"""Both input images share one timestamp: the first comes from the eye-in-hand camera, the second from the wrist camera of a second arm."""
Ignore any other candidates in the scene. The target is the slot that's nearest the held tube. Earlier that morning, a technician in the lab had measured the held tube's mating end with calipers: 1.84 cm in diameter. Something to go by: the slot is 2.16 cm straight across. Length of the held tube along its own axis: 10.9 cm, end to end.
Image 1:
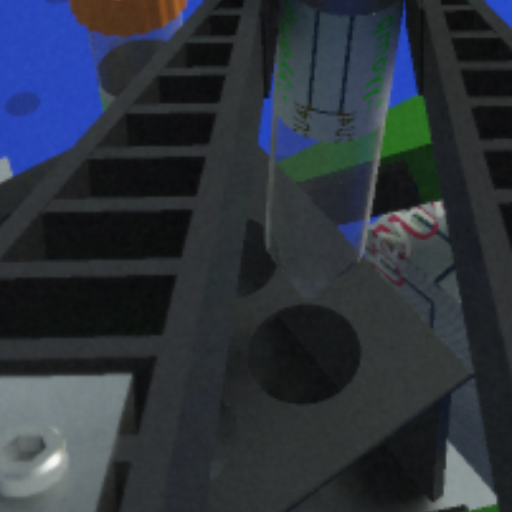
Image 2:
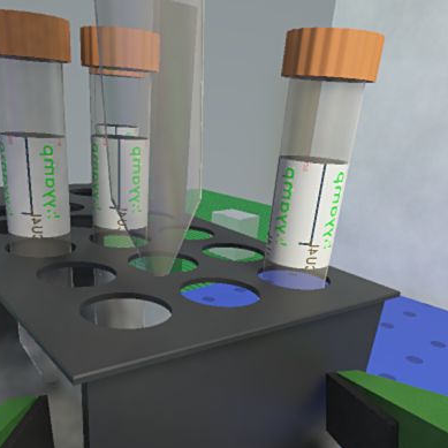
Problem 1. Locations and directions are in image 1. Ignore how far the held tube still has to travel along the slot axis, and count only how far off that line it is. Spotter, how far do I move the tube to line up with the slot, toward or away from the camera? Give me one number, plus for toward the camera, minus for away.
+7 mm
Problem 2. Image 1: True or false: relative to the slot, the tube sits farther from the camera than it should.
True
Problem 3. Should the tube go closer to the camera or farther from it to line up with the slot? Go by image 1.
Closer
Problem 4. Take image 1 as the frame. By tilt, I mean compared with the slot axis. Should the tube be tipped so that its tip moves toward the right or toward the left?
Its tip should move toward the right.
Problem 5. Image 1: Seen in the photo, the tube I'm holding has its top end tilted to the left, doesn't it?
No
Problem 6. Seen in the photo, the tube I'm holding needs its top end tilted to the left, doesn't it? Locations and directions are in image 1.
Yes
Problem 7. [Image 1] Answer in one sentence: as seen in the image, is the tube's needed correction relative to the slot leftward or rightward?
Its needed correction is leftward.
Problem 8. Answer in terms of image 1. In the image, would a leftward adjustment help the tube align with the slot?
Yes
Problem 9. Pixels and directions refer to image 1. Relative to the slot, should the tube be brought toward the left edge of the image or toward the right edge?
It should be brought toward the left edge.
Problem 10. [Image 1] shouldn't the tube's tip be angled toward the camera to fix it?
yes
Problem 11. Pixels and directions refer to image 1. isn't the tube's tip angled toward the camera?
no
